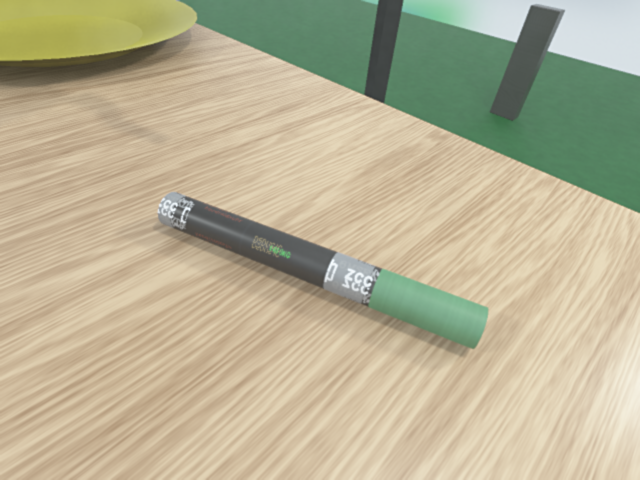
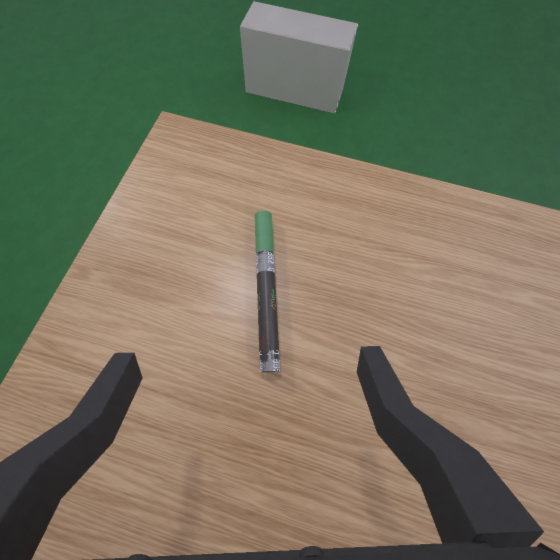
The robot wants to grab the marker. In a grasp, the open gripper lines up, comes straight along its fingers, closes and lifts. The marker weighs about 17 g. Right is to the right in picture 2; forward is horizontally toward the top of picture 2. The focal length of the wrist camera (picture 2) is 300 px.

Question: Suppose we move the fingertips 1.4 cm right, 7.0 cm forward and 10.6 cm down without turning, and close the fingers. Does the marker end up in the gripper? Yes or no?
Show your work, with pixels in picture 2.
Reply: Open fingertips: (222, 289) and (334, 287)
Their height above the table: 0.9 cm
Way in: clear.
The fingers overlap it by 2.1 cm from their tips.
Width at the pads: 1.6 cm
Once gripped, the pads press on it about 5° from head-on.
Weight: about 17 g
Center of mass: (266, 285)
The pads can hold that.
Answer: Yes
